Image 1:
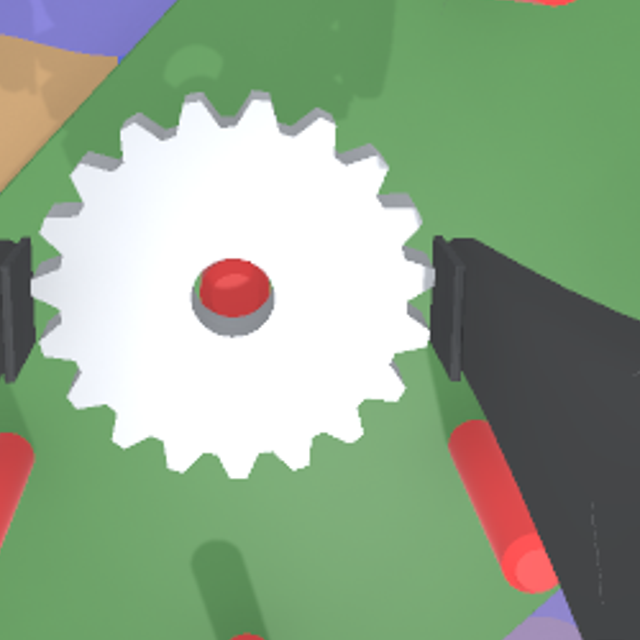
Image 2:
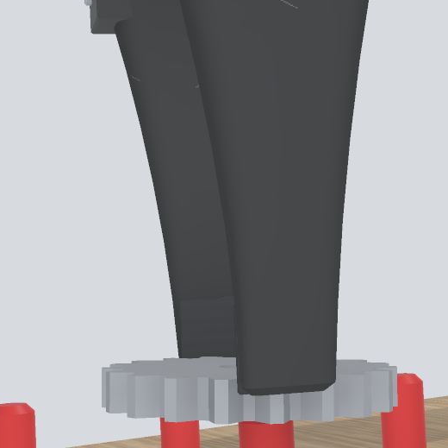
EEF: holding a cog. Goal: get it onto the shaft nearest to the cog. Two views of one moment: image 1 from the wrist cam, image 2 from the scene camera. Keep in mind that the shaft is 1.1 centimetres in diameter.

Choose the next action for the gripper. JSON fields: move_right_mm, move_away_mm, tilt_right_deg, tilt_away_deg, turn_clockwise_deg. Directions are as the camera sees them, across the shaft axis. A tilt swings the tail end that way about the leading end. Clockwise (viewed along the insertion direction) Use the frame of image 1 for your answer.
{"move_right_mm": 0.3, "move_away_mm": 3.2, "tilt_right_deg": 0, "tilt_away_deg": -3, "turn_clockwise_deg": 0}
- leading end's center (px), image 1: (233, 279)
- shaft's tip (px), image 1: (235, 297)
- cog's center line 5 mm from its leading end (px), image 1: (233, 291)
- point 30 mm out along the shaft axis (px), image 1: (236, 374)
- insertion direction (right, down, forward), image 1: [0.00, -0.21, 0.98]
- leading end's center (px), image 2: (249, 404)
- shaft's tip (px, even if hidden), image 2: (265, 410)
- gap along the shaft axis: 1.5 mm
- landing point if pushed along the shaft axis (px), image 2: (249, 412)
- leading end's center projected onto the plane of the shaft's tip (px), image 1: (233, 276)
